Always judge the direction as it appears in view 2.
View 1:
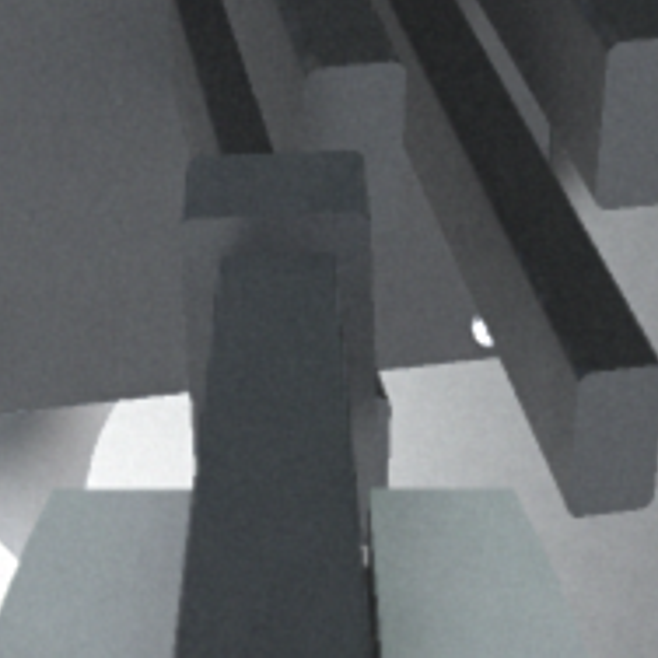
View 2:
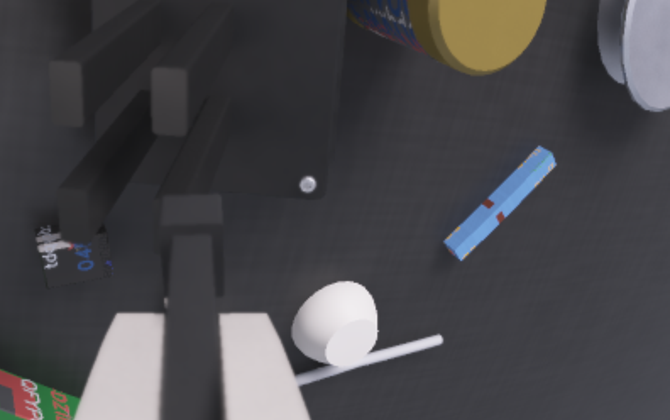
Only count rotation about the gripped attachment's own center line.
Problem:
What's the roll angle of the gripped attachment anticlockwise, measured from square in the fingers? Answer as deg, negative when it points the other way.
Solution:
2
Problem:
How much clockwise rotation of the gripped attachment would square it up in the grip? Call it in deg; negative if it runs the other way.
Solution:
2
